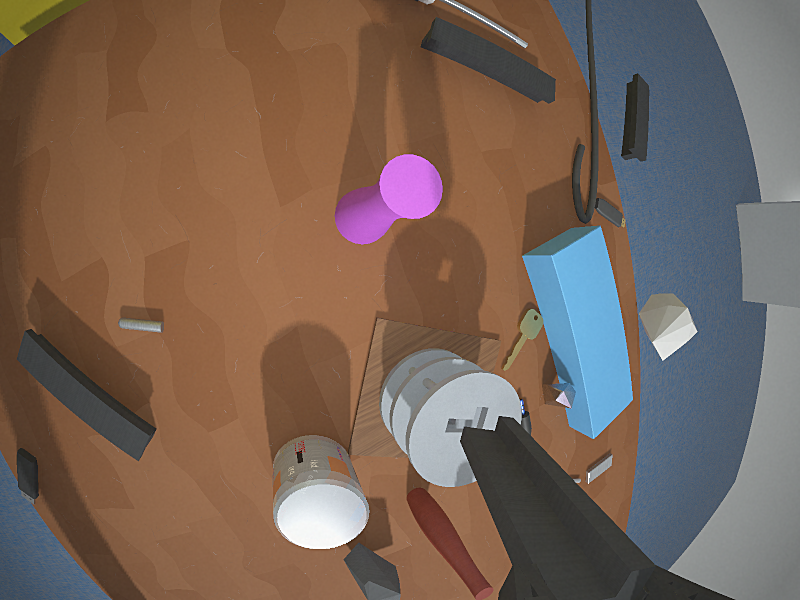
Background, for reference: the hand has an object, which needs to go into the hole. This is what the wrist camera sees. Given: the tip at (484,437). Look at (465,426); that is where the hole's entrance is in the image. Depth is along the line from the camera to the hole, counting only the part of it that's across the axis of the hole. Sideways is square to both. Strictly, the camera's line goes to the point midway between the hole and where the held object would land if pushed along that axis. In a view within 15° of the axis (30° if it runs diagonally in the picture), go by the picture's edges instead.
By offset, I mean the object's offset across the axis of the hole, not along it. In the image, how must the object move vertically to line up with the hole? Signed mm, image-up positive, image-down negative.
-2 mm
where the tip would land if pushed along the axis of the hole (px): (461,417)

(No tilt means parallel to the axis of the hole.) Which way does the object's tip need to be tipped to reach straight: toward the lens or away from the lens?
Toward the lens, by 17°.

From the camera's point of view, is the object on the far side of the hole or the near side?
The near side

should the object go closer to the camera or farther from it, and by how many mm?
farther from the camera, 6 mm
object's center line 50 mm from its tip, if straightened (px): (559,495)
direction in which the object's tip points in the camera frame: [0.00, 0.00, 1.00]
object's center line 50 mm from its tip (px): (520,493)

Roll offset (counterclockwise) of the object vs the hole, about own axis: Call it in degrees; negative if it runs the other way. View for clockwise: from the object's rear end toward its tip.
1
